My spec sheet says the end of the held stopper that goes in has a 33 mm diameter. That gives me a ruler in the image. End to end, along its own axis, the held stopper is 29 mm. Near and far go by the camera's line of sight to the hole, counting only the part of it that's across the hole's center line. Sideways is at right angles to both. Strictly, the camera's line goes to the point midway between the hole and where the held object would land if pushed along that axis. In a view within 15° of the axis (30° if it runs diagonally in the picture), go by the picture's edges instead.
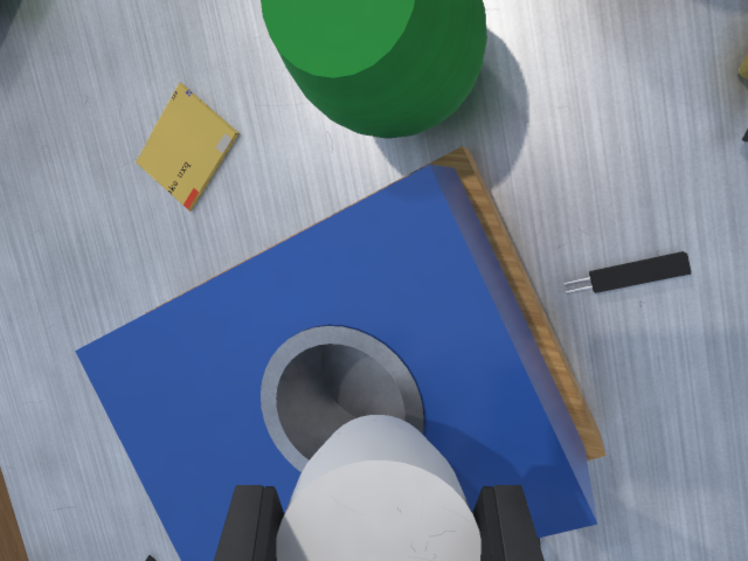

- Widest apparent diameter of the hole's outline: 138 px
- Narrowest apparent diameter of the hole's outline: 119 px
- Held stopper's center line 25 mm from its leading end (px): (378, 540)
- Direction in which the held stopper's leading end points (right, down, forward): [0.00, -0.15, 0.99]
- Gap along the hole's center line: 10.4 mm
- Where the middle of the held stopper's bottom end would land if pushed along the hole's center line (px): (389, 447)
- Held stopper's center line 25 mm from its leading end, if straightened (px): (337, 541)
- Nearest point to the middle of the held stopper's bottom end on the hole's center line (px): (322, 428)
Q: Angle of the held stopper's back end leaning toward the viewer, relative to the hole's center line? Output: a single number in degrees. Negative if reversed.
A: 11
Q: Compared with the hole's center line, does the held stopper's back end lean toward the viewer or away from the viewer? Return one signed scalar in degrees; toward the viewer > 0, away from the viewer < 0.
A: 11
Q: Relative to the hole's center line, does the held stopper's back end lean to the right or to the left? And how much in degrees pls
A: Right, 13 deg
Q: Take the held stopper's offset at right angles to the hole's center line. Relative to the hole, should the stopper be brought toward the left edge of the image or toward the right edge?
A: It should be brought toward the left edge.
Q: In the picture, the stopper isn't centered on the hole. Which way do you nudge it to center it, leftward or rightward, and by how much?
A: Leftward, 15.3 mm
